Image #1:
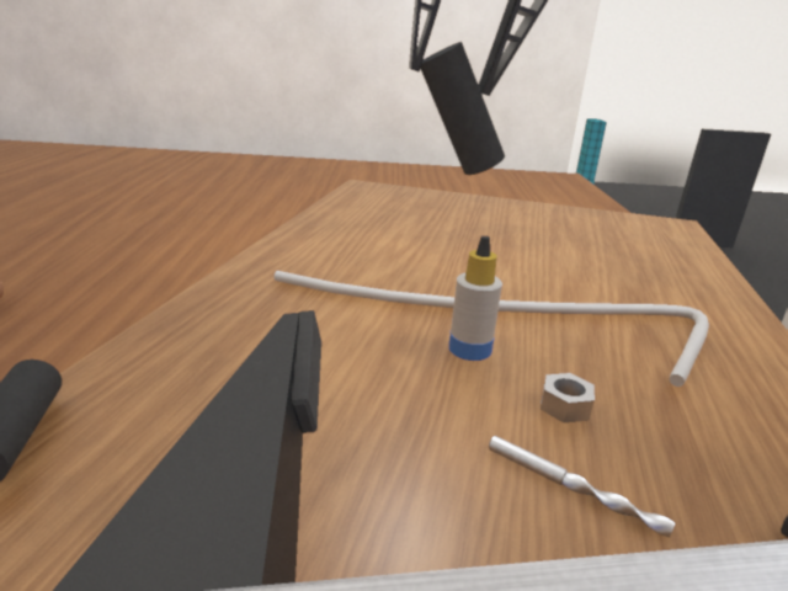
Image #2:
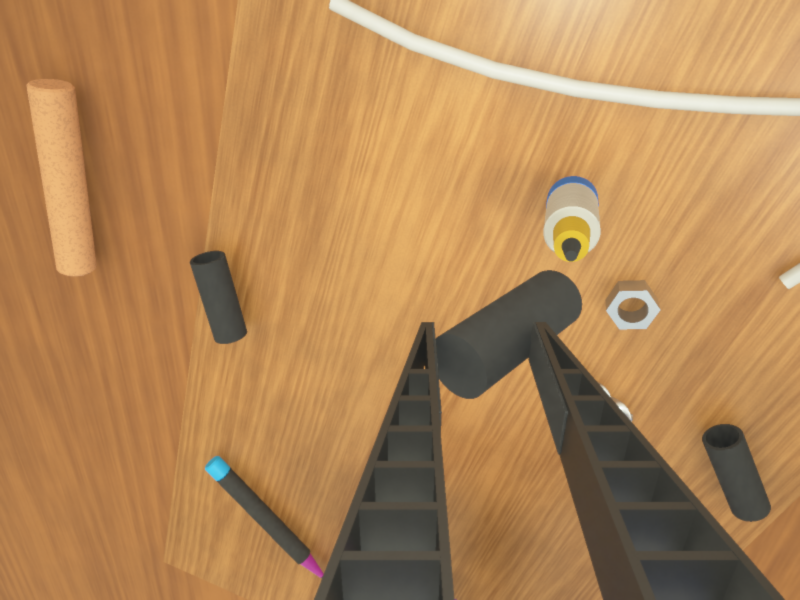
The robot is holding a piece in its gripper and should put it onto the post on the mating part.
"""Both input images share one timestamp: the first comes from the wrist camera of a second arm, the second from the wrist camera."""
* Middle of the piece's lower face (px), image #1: (484, 164)
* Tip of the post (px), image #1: (485, 237)
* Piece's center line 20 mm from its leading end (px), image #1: (466, 119)
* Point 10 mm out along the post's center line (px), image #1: (488, 214)
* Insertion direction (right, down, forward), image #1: [-0.06, 0.90, 0.43]
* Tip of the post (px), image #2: (571, 256)
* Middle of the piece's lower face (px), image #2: (555, 297)
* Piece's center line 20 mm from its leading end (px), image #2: (517, 324)
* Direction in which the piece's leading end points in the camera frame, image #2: [0.68, -0.36, 0.63]
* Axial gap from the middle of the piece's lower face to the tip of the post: 31.3 mm
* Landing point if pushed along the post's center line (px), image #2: (558, 254)
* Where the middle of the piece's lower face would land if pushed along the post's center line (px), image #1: (475, 236)

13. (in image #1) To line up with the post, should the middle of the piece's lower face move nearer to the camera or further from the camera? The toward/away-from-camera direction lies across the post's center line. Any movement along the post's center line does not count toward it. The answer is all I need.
Further

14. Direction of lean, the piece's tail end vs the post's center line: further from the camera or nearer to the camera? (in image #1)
Nearer

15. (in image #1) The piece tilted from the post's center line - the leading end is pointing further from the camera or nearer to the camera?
Further

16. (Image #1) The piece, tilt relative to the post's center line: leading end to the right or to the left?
Right

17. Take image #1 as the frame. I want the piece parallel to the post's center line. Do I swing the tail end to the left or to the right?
Right
